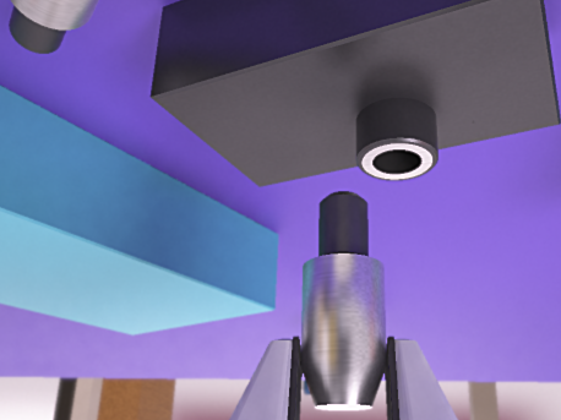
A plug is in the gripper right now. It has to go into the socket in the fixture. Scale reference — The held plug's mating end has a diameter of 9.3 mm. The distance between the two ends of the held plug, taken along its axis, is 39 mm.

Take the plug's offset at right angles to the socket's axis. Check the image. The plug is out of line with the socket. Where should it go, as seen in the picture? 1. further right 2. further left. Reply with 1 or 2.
1
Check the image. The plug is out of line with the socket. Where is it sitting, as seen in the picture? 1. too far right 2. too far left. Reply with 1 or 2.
2
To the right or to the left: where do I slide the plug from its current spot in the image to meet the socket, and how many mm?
To the right, 10 mm
